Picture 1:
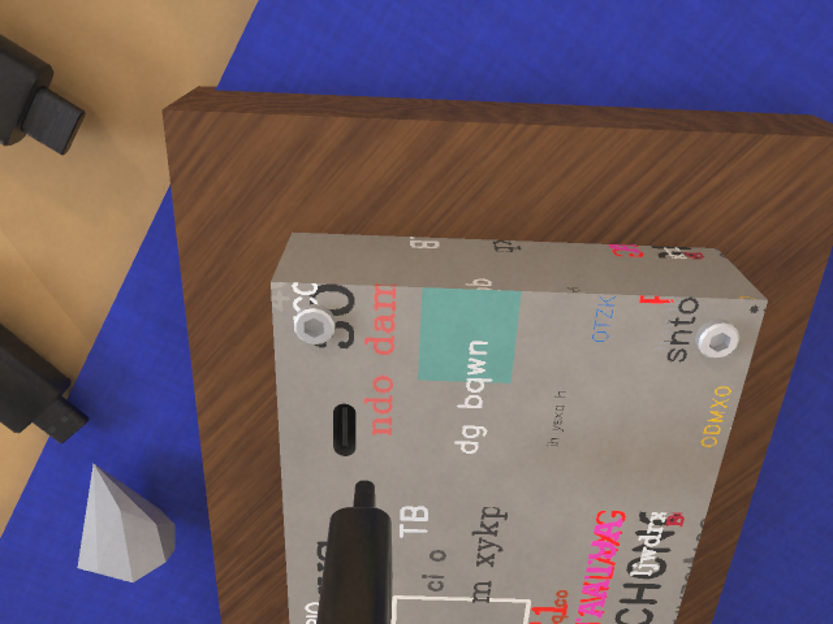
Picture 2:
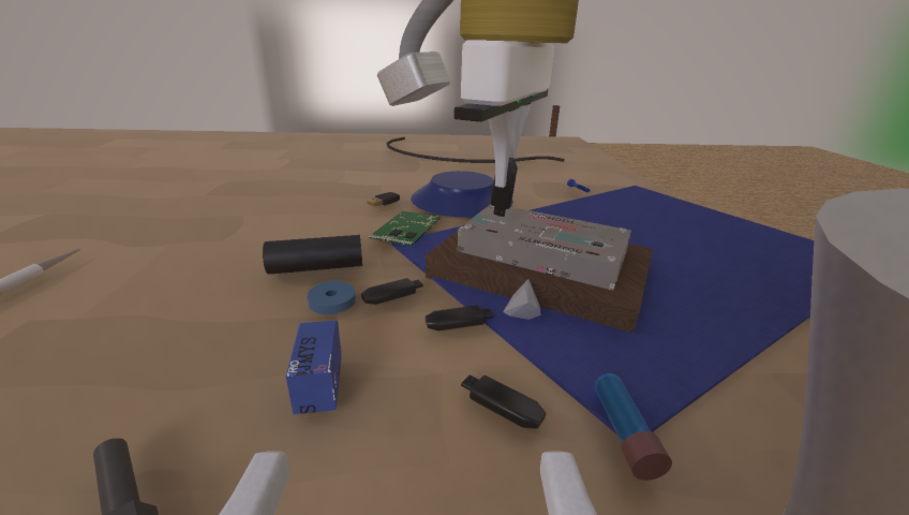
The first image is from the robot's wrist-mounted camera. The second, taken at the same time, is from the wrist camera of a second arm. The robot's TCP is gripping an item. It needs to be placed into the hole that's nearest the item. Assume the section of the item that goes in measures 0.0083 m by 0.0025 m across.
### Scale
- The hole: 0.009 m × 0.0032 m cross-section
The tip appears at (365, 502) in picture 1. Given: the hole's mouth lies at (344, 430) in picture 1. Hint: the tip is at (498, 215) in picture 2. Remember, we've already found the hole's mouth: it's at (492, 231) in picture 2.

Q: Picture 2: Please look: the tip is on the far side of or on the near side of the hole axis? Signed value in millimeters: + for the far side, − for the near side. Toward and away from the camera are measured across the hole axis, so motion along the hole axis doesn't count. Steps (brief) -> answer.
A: Picture 2: tip at (498, 215), hole at (492, 231)
Picture 1: tip at (365, 502), hole at (344, 430)
Let g be the gap along the axis, d the offset away from picture 2's camera, and s the offset to the right in picture 2
s ≈ 4.0 mm
In picture 2 it looks 11.4 mm out along the axis: 0.92 g + 0.39 d = 11.4
In picture 1 it looks 4.0 mm across the axis (right is positive): 0.89 d + 0.46 s = 4.0
Solving: g = 11.4 mm, d = 2.4 mm
So: +2.4
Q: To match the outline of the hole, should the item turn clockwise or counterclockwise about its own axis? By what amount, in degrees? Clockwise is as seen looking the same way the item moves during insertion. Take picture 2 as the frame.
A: Clockwise, 2 deg
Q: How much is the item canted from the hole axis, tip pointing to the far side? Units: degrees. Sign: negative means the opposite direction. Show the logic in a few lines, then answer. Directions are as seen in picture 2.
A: If it were straight, the item would be seen about 69° from end-on
It's seen about 68° from end-on
Its back end leans 69 - 68 = 1° to the near side, so its tip points to the far side
So: +1
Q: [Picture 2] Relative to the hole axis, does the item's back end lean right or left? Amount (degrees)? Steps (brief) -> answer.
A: Tip at (498, 215)
10 mm back along its center line: (501, 202)
If it were straight, that would be at (500, 201)
The difference has a component of 1.1 px right
At about 1.45 px/mm, that's 1.1 / 1.45 = 0.8 mm
Its back end leans asin(0.8 / 10) = 5° that way, so its tip points left
So: Right, 5 deg
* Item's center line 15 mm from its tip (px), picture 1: (357, 603)
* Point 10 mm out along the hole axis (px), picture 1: (337, 477)
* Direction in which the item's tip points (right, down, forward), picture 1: [0.00, -0.52, 0.86]
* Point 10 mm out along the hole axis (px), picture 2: (493, 217)
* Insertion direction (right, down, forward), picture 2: [-0.03, 0.89, 0.45]
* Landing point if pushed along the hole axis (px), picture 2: (497, 230)
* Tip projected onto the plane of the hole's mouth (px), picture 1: (370, 447)
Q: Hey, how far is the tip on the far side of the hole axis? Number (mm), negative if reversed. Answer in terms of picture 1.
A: +2.5
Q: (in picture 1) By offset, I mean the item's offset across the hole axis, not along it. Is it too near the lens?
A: No
